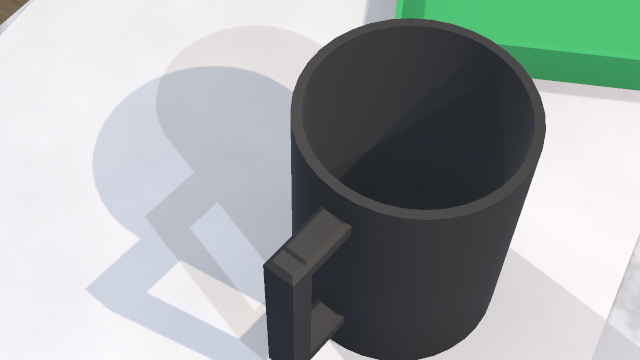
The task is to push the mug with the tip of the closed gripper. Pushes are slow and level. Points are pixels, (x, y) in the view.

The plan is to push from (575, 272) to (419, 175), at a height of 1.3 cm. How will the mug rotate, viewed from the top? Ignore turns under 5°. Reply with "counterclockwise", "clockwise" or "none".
counterclockwise
